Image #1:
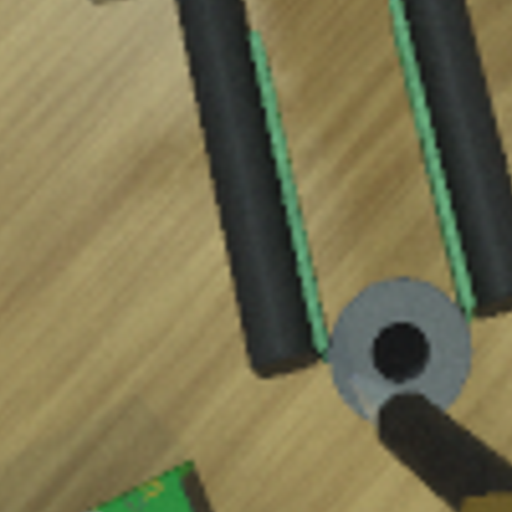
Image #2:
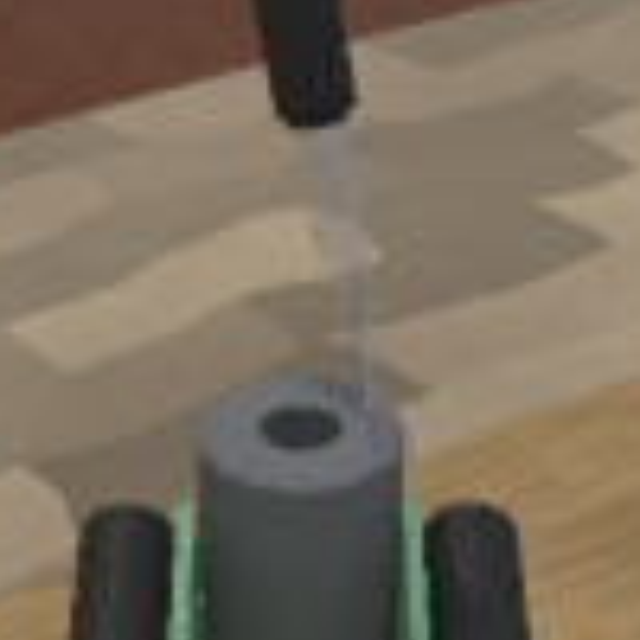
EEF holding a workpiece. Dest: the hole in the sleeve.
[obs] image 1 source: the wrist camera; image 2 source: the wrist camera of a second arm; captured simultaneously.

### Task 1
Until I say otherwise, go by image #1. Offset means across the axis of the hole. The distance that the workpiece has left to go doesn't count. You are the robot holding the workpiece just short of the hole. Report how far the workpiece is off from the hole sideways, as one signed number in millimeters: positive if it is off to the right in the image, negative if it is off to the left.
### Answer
-4.8 mm

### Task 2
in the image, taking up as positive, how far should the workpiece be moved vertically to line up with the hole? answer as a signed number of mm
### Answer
+2.6 mm

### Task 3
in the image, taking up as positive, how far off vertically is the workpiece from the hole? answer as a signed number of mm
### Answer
-2.6 mm

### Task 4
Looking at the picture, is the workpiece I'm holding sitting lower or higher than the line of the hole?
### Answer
lower

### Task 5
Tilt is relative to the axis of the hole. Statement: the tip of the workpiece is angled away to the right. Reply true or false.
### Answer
false

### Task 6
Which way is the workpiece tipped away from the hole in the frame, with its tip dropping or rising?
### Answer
rising

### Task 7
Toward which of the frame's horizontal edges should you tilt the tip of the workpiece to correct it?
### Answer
Toward the bottom edge
